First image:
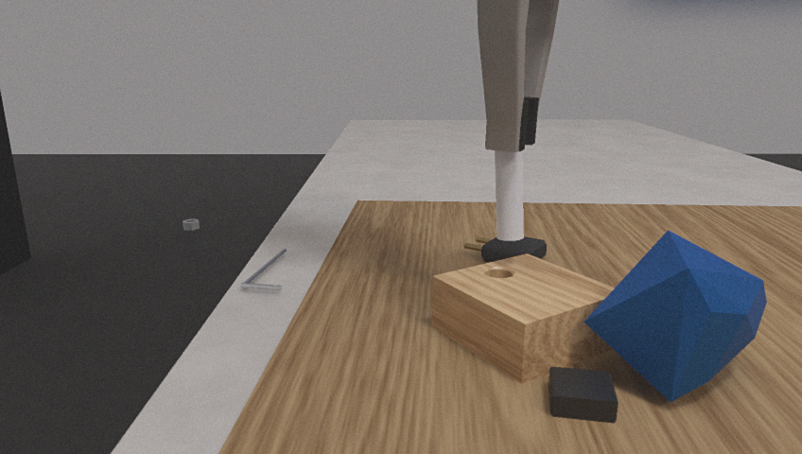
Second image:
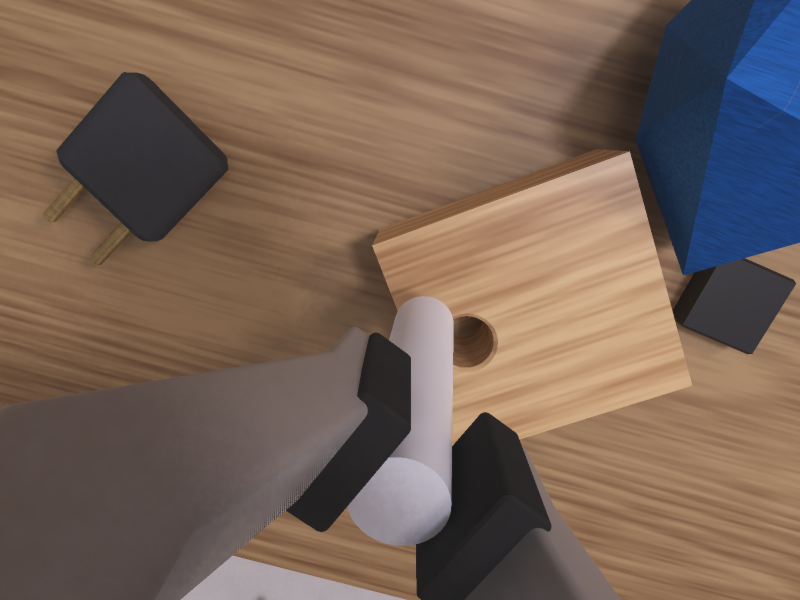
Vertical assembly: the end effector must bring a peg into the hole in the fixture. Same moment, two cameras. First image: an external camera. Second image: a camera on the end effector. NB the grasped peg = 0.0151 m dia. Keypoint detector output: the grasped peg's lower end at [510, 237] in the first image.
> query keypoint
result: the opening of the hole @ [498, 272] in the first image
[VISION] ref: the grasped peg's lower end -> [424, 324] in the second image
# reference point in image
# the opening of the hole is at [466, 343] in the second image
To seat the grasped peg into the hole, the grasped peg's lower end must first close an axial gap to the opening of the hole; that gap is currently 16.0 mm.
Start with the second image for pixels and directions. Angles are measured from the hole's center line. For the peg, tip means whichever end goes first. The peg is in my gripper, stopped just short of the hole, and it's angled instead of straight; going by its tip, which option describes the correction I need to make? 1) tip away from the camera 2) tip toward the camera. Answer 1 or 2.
1

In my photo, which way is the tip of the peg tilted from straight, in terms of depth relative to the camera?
Toward the camera

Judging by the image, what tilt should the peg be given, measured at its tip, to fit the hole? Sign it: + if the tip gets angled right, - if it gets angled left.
-4°

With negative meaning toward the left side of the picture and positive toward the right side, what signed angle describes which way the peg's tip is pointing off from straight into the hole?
+4°

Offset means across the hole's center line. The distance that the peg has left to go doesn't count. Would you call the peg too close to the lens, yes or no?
Yes

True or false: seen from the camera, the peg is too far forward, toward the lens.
True
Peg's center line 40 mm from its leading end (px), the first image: [508, 168]
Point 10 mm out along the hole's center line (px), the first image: [499, 255]
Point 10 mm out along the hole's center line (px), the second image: [469, 355]
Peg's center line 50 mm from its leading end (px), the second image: [409, 425]
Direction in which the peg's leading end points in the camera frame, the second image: [0.09, -0.32, 0.94]
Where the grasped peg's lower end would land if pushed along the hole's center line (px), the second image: [423, 306]
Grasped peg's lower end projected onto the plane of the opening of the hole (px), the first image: [508, 263]
